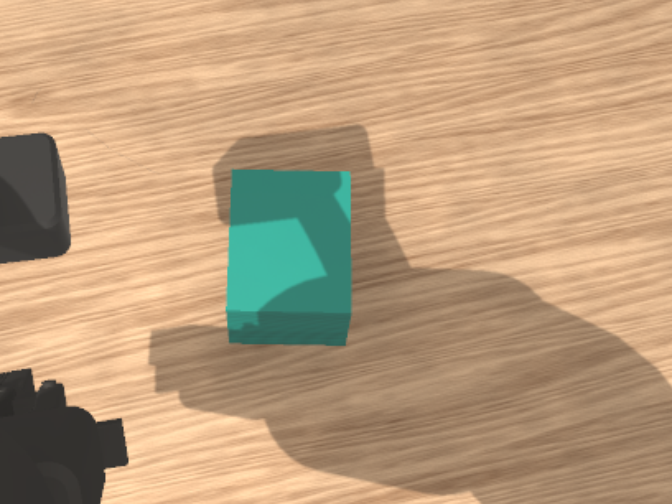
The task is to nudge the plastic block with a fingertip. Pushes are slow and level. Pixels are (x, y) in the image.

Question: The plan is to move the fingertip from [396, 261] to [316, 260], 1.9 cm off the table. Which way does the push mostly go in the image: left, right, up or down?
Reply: left

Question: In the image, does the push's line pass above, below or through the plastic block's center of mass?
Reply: Through it

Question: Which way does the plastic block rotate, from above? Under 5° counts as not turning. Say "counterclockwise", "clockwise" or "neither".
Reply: neither
